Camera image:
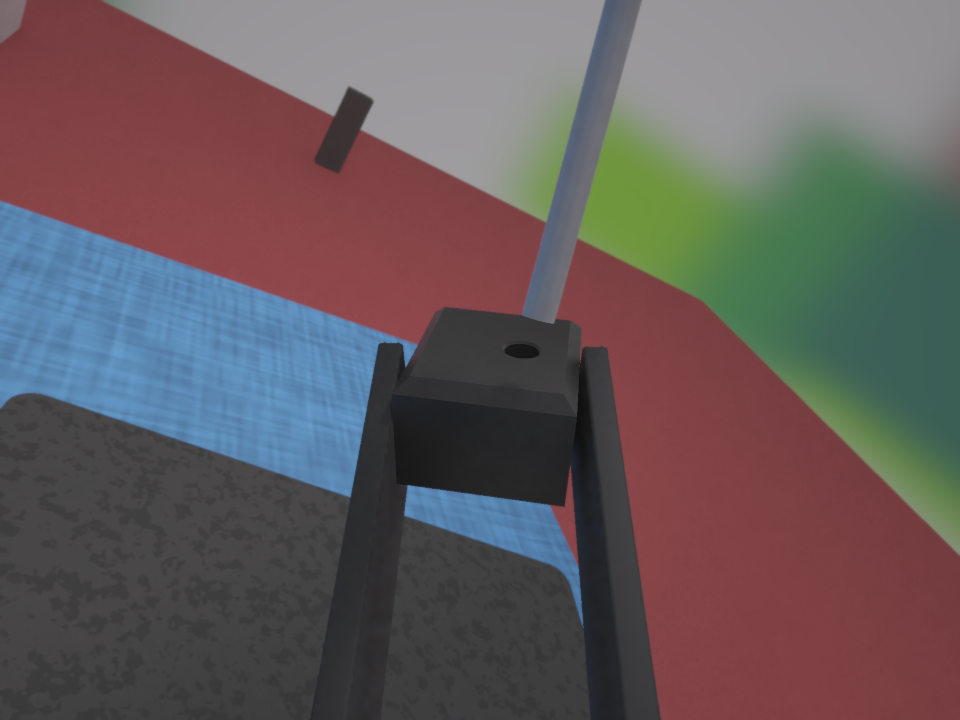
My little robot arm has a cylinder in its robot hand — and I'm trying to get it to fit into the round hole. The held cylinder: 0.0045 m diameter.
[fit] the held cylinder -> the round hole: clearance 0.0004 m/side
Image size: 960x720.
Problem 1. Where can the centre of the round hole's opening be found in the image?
(522, 349)

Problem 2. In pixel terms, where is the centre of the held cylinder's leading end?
(537, 319)

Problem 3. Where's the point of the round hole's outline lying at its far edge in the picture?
(522, 341)

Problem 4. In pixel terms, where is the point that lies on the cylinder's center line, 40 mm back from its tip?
(621, 7)

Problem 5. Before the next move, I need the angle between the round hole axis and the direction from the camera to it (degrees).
64 degrees

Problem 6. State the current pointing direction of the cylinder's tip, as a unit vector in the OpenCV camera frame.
[-0.25, 0.96, 0.16]

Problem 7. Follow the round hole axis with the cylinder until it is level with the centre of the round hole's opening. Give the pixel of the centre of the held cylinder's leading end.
(532, 377)

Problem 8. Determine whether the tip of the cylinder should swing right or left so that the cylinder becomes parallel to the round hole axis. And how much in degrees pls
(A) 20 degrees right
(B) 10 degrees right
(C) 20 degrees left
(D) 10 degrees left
B

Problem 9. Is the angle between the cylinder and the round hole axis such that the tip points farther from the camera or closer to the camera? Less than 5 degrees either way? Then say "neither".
Closer

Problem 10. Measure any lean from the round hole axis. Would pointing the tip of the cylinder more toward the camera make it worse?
Yes

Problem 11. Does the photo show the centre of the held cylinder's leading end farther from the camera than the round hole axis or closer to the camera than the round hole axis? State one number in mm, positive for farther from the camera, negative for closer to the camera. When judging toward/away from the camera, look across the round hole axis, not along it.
-8.3
